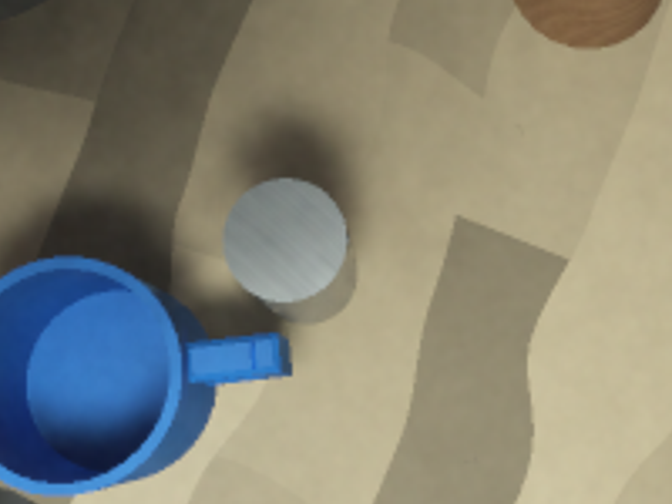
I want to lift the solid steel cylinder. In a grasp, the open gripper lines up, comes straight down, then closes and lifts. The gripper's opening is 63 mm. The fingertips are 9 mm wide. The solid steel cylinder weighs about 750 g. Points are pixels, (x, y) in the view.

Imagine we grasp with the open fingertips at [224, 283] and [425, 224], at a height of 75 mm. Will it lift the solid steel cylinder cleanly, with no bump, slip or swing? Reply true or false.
true
